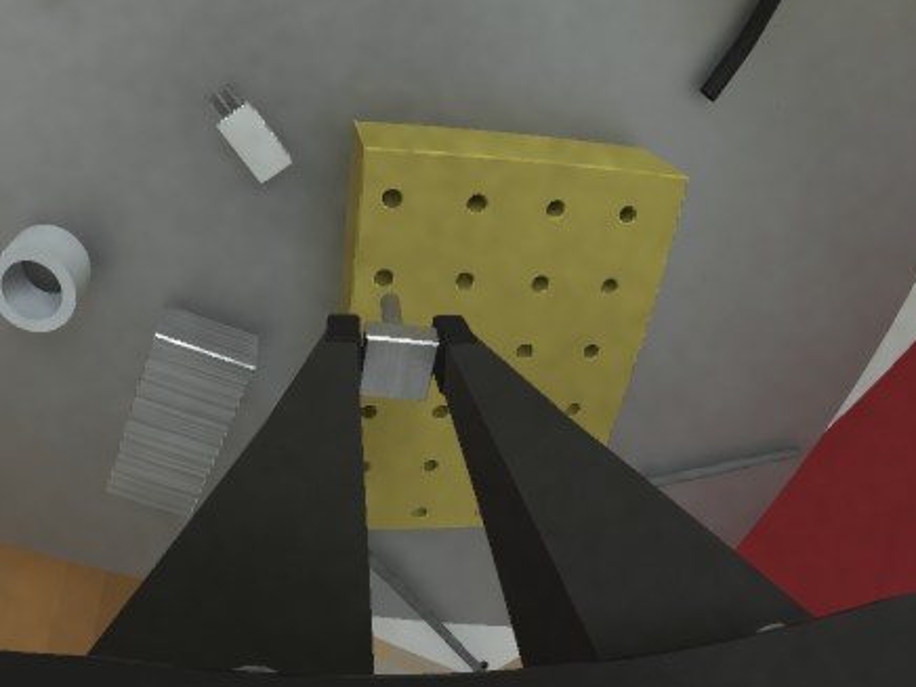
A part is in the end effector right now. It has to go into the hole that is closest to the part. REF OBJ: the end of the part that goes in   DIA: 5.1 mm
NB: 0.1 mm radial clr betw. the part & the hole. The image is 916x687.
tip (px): (390, 301)
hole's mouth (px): (383, 278)
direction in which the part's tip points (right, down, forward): [0.02, -0.48, 0.88]
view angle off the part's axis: 29.0°
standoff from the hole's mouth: 13.2 mm
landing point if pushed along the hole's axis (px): (383, 279)
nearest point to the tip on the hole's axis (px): (390, 301)
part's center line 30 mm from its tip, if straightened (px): (407, 365)

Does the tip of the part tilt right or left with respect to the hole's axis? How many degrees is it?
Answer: right, 4.5°
